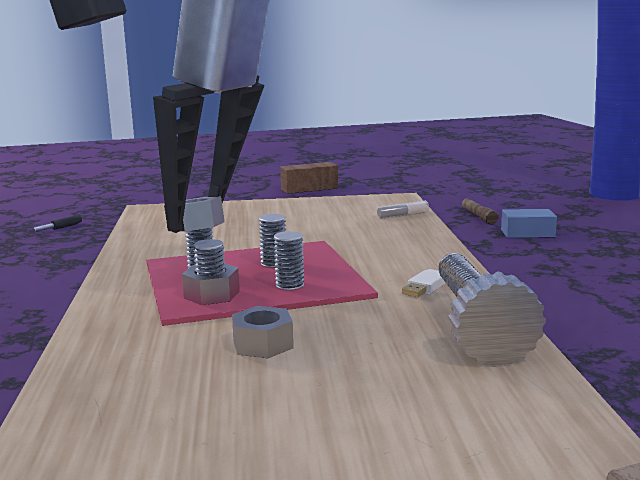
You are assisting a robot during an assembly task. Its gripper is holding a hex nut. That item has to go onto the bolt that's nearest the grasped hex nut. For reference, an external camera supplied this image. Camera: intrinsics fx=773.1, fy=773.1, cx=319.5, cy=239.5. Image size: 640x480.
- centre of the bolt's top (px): (208, 243)
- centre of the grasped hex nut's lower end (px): (196, 226)
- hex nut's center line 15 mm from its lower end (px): (193, 203)
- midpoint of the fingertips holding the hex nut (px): (193, 221)
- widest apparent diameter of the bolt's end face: 28 px
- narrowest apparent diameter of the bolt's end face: 8 px
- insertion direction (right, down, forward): [0.02, 0.95, 0.30]
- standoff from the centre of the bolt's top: 10 mm
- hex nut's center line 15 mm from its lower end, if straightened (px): (195, 204)
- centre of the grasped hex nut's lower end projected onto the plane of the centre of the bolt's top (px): (197, 241)
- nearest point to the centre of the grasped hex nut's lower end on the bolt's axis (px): (207, 228)

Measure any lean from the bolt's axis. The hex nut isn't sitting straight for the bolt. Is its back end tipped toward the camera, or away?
Away

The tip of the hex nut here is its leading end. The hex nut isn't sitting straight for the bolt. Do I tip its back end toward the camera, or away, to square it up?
Toward

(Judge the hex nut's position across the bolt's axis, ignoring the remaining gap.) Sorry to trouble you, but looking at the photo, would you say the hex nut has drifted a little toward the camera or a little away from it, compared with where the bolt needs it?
away

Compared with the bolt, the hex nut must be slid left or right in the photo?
Right

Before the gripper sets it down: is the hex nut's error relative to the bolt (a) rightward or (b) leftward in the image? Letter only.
b

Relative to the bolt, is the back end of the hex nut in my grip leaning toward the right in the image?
No

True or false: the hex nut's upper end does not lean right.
true
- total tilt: 10°
